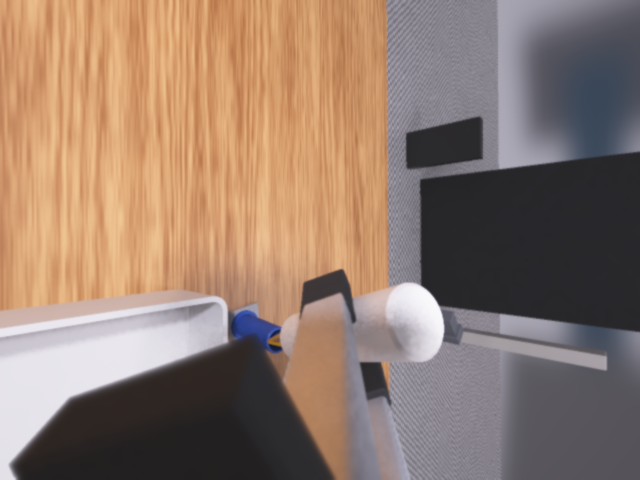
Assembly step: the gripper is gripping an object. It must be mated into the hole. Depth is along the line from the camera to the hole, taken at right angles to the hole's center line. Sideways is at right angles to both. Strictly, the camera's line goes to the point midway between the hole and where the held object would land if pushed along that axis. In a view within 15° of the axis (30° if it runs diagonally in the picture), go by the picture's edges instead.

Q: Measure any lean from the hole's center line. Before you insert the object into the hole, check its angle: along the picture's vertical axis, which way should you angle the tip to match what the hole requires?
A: Up
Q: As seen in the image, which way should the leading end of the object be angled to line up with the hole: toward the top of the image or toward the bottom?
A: top
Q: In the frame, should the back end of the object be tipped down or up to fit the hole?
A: down
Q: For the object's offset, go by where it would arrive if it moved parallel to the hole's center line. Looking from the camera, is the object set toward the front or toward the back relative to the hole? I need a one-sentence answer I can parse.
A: It is set toward the front.
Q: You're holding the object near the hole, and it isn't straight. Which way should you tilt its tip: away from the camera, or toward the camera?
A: toward
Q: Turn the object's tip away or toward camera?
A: toward
